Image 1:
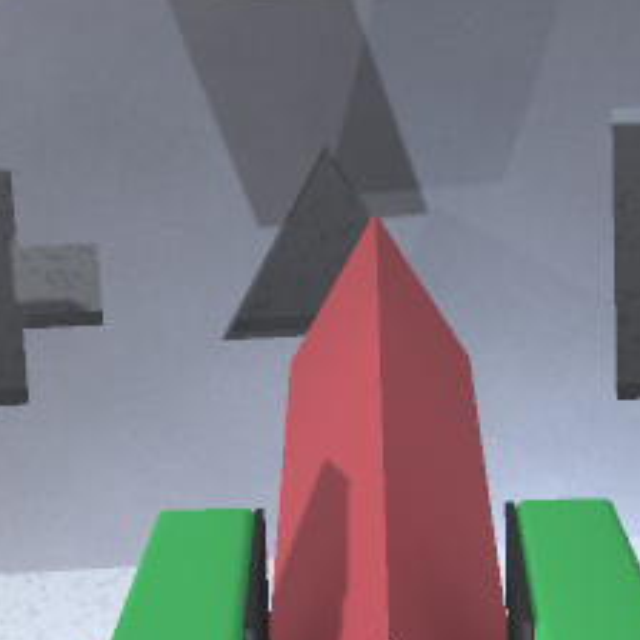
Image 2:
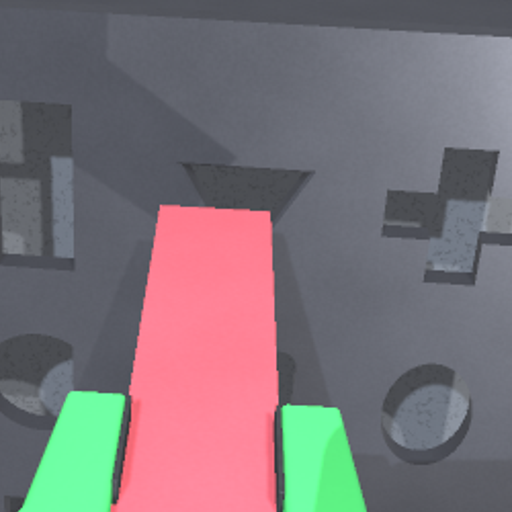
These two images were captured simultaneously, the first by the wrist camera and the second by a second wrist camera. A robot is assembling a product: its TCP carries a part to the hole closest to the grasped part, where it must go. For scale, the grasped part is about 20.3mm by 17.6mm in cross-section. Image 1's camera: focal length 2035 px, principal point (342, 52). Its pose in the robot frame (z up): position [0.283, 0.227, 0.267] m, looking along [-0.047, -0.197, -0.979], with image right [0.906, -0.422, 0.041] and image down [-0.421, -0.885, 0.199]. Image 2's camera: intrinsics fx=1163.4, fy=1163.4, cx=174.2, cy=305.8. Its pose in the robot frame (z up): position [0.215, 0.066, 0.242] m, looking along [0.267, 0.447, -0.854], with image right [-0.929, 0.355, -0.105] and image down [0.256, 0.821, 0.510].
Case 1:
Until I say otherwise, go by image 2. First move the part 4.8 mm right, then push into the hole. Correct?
No. Tilt the part's back end 3 degrees left and 3 degrees to the far side, pivoting on its leading end. Then make that move, and slide it straight in.
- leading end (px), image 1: (378, 311)
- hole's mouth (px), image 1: (331, 271)
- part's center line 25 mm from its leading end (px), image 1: (381, 402)
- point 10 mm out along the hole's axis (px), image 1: (334, 298)
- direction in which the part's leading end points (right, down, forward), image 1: [0.01, -0.24, 0.97]
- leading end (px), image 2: (213, 237)
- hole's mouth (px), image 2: (243, 203)
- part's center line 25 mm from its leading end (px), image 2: (209, 300)
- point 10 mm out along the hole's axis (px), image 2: (240, 226)
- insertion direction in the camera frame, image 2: [0.10, -0.51, 0.85]
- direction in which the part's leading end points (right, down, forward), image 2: [0.06, -0.48, 0.88]
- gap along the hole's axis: 15.4 mm
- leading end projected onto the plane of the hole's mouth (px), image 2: (219, 201)
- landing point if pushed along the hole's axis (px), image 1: (370, 270)
